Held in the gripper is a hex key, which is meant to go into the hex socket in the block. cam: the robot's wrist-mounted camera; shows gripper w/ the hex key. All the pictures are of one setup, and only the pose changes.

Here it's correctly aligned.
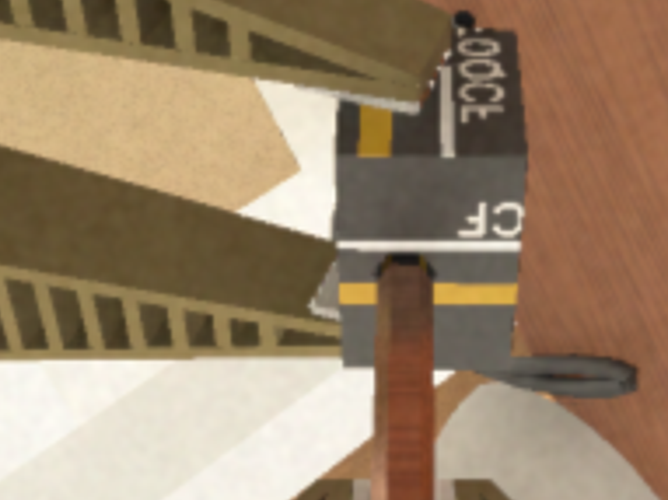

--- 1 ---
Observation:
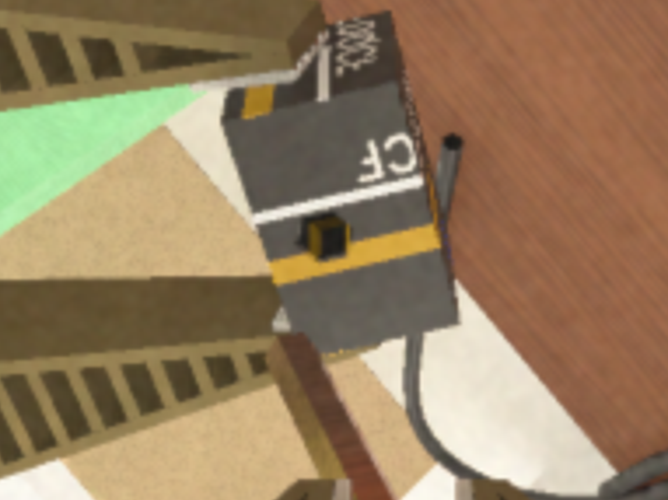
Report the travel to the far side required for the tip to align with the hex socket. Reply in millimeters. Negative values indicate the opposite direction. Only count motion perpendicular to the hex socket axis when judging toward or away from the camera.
-13

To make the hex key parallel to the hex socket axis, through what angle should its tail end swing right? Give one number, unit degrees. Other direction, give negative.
-16

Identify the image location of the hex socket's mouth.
[325, 237]

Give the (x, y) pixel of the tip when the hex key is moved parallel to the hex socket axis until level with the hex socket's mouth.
[293, 308]

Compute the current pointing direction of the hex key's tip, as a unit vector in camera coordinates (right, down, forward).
[-0.35, -0.42, 0.83]
